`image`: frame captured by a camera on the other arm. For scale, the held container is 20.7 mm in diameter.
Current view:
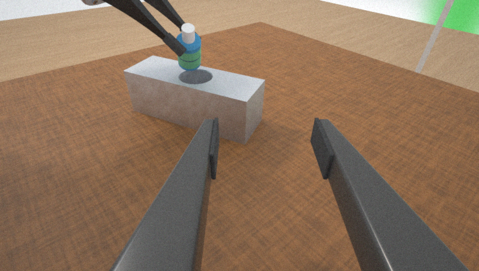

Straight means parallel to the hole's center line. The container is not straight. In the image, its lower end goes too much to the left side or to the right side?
left
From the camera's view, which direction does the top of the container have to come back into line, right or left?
Left
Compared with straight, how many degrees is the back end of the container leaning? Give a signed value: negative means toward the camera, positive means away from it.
-29°
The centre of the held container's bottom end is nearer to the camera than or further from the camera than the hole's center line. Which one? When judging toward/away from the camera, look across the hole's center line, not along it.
Further
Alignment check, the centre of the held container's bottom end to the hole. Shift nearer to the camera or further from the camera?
Nearer
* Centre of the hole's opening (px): (195, 76)
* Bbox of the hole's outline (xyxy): [179, 69, 212, 83]
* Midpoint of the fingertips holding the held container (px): (191, 47)
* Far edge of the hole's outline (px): (195, 69)
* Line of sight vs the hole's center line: 65°
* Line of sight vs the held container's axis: 39°
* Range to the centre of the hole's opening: 24.9 cm
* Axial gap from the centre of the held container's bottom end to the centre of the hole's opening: 5.9 mm
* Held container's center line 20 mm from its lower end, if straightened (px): (187, 41)
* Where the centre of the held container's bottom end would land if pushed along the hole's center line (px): (190, 69)
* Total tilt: 29°
